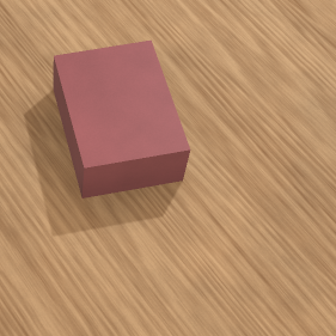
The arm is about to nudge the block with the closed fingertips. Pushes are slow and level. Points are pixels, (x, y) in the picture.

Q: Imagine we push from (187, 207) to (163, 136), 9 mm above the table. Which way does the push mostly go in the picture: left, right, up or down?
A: up

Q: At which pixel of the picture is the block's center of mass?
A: (117, 117)

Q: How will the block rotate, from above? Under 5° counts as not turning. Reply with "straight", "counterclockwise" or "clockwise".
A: counterclockwise
